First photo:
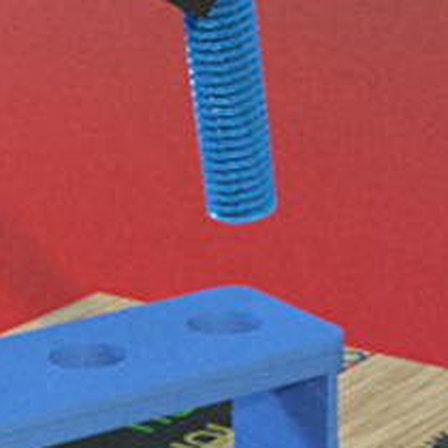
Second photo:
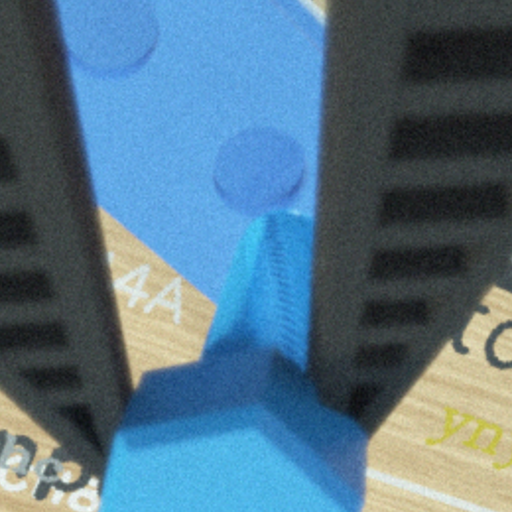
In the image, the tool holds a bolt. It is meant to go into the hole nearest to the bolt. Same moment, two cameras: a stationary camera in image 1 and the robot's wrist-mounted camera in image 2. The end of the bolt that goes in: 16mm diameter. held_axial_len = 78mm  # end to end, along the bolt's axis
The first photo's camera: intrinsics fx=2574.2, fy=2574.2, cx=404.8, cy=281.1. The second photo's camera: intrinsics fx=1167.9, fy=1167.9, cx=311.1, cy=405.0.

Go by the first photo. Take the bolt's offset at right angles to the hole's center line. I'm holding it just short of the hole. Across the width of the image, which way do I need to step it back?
To the left.
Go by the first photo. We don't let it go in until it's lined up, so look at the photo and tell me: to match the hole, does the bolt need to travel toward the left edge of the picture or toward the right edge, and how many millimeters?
Toward the left edge, 4.3 mm
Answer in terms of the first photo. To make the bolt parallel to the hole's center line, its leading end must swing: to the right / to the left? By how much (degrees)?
5.2 degrees left
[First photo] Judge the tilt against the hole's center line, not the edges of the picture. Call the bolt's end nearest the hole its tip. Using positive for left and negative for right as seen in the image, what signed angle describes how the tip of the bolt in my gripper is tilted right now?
-5.2°
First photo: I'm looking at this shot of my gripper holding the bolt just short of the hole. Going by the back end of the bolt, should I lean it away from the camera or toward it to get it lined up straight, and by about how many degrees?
Away from the camera, 9.8°
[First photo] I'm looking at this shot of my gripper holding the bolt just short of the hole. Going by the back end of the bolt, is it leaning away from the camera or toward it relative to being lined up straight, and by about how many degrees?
Toward the camera, 9.8°
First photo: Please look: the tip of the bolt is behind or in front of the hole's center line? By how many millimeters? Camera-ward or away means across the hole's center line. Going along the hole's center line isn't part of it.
1.0 mm behind
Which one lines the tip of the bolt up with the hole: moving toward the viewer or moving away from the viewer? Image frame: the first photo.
toward
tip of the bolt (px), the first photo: (242,208)
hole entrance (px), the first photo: (224,322)
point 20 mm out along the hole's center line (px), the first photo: (223,236)
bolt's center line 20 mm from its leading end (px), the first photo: (232,126)
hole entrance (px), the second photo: (261,174)
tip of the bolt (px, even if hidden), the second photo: (287,255)
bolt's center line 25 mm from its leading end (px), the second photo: (272,319)
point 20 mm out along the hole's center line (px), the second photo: (272,217)
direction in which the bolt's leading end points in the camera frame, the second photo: [0.06, -0.47, 0.88]
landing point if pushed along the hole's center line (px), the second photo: (271,195)
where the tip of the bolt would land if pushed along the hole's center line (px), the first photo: (244,320)
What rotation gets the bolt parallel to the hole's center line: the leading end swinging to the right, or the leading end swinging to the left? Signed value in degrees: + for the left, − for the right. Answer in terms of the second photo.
9.6
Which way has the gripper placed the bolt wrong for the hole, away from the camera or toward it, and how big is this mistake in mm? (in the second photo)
Away from the camera, 4.3 mm.
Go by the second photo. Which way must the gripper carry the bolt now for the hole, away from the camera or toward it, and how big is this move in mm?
Toward the camera, 4.3 mm.
